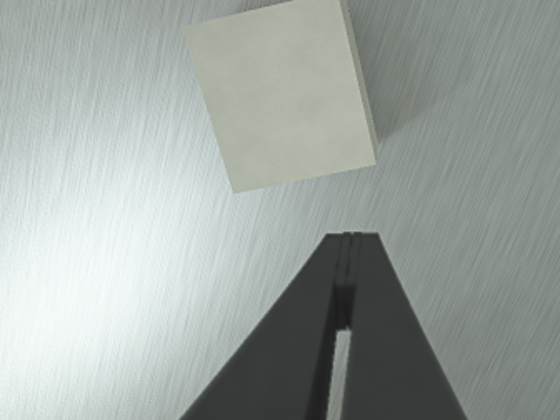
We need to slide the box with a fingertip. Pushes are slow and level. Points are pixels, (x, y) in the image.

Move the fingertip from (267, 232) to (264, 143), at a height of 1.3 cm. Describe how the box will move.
It slides, and turns clockwise by about 15° (seen from above).
